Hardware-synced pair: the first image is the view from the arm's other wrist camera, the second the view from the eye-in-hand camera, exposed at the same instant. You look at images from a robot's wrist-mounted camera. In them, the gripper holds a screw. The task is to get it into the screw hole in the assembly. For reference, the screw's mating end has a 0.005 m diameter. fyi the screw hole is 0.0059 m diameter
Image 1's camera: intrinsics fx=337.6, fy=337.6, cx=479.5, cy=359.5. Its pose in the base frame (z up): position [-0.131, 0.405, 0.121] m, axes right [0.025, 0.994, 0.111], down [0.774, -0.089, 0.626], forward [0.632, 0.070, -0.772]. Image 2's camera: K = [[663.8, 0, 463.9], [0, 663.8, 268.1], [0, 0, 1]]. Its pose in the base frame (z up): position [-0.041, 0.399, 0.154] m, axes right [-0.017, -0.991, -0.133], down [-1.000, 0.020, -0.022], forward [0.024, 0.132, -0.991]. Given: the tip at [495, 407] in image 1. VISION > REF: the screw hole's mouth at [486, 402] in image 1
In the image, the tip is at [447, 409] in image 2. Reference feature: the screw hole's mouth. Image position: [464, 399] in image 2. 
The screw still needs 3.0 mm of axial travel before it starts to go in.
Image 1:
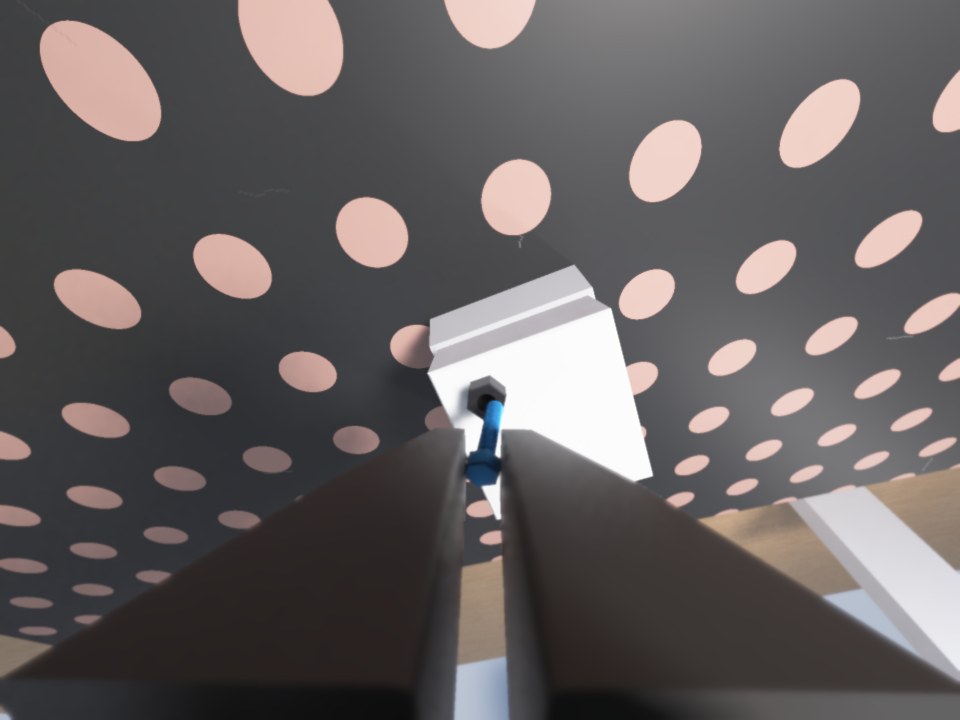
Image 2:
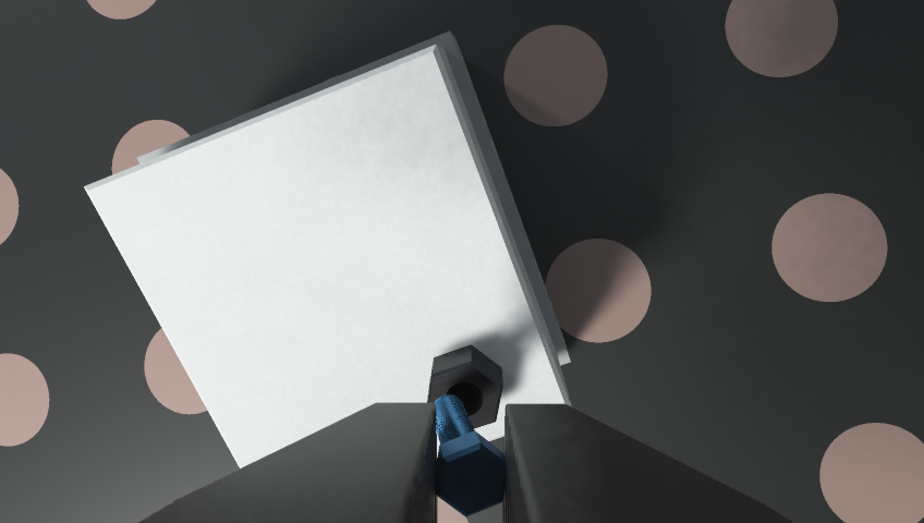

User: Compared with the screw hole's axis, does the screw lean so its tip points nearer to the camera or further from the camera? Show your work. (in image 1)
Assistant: If it were straight, the screw would be seen about 28° from end-on
It's seen about 39° from end-on
Its tail end leans 39 - 28 = 11° further from the camera, so its tip points nearer to the camera
Answer: Nearer
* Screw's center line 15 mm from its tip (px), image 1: [487, 445]
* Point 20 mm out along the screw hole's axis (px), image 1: [487, 441]
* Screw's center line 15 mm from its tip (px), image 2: [461, 448]
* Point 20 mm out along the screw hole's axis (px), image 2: [462, 477]
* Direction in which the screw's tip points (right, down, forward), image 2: [-0.14, -0.12, 0.98]
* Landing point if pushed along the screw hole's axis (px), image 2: [448, 400]
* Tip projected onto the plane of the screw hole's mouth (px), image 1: [494, 402]
